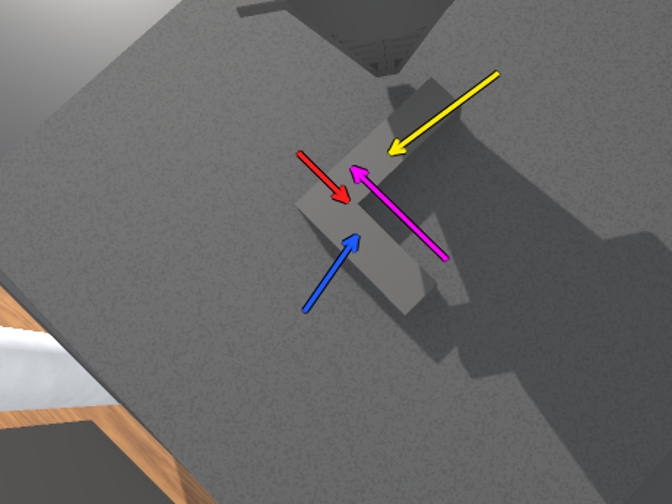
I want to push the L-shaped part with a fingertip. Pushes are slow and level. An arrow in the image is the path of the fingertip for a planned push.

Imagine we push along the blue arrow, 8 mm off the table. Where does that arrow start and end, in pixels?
From (305, 310) to (356, 237)

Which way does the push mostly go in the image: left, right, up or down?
up

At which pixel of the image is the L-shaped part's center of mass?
(381, 196)

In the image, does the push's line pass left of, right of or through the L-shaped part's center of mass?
Through it

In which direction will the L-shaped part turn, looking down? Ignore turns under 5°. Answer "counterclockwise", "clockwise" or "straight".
straight
